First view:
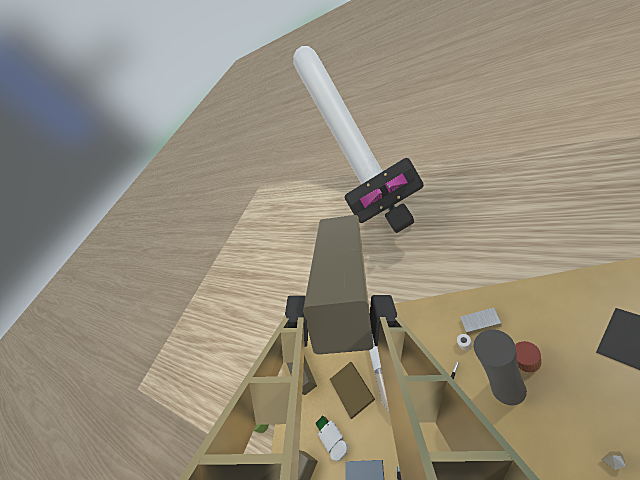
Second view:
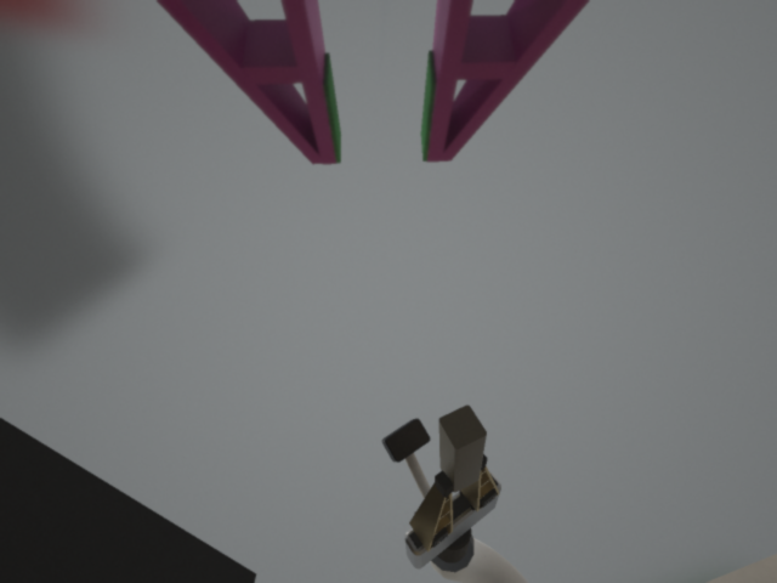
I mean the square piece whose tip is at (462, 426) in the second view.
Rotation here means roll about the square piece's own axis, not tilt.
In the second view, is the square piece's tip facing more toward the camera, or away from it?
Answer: toward
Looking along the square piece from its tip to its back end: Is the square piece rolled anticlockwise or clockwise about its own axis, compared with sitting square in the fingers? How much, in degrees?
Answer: 10° clockwise
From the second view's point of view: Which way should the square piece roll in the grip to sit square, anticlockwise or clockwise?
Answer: anticlockwise
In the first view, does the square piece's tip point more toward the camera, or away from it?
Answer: away
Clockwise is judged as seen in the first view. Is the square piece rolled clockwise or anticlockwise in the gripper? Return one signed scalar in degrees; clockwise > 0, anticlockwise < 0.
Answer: -10
